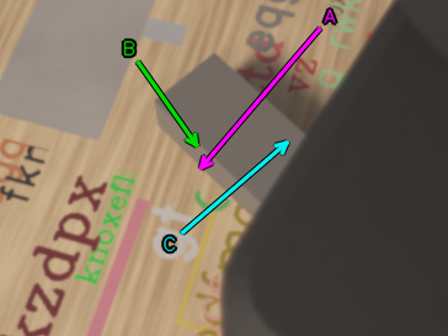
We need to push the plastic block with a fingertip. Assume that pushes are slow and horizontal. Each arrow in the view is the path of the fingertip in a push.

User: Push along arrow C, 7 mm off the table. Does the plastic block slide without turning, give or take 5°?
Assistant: No.
